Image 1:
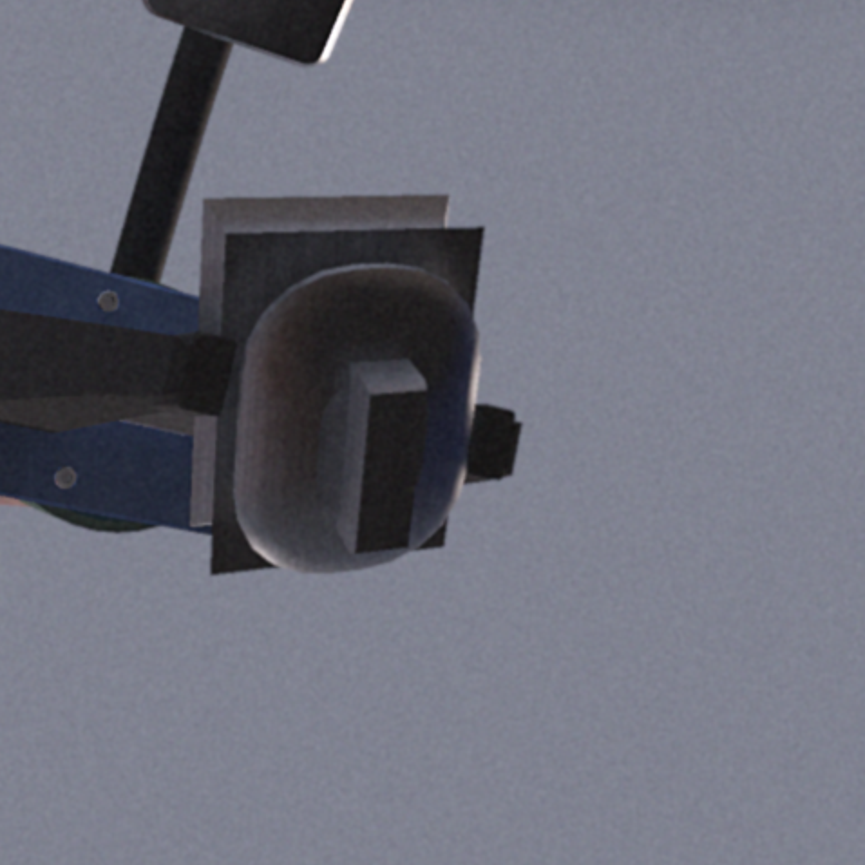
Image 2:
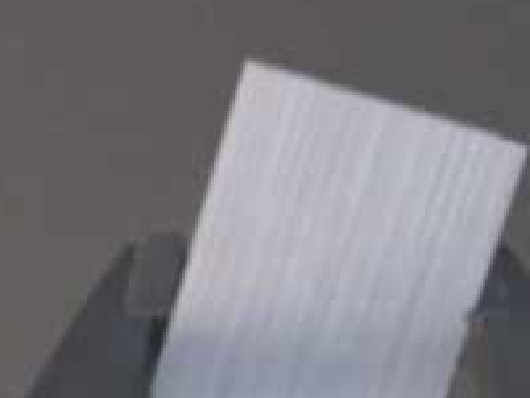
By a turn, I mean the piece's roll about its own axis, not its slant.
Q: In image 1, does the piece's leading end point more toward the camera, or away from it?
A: toward

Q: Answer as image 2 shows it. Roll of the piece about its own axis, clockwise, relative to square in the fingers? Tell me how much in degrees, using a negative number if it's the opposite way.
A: 16.8
